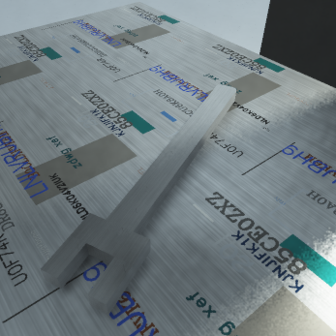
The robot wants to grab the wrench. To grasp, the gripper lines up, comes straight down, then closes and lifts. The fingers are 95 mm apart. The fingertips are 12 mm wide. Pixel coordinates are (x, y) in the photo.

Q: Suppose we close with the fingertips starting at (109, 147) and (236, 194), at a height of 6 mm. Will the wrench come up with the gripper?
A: Yes.
